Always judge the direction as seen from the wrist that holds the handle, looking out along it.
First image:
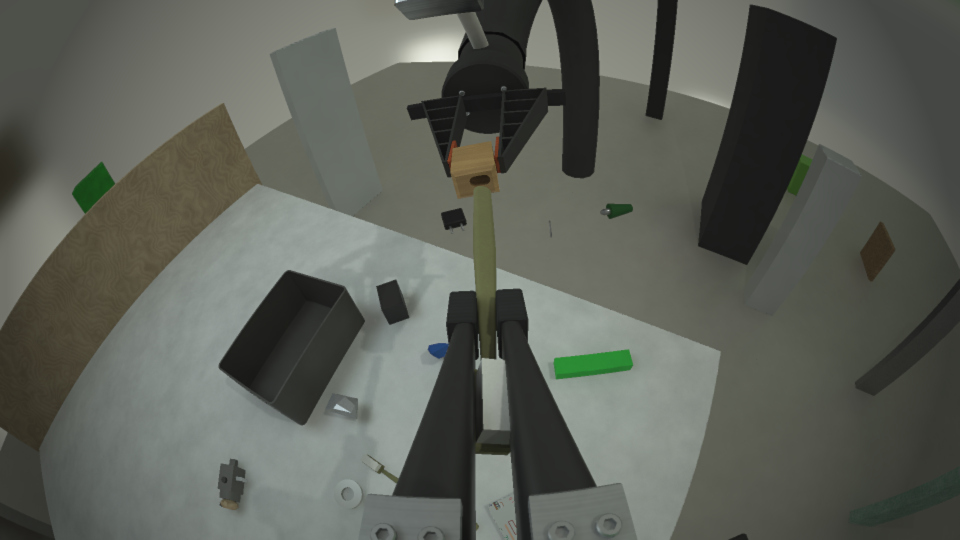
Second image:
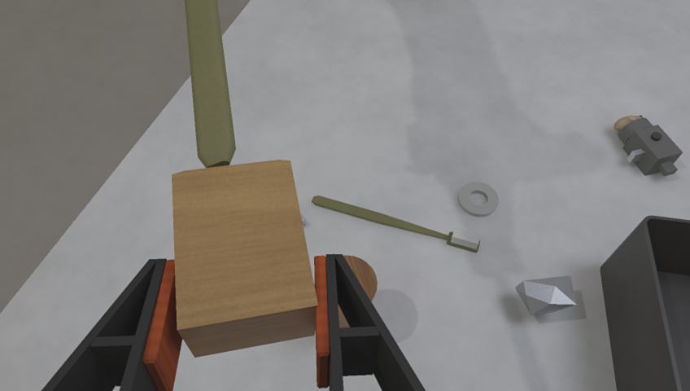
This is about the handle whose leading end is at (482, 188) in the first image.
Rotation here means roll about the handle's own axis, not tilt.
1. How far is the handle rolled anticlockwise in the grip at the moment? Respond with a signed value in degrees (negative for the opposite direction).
-14.2
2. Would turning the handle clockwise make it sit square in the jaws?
No
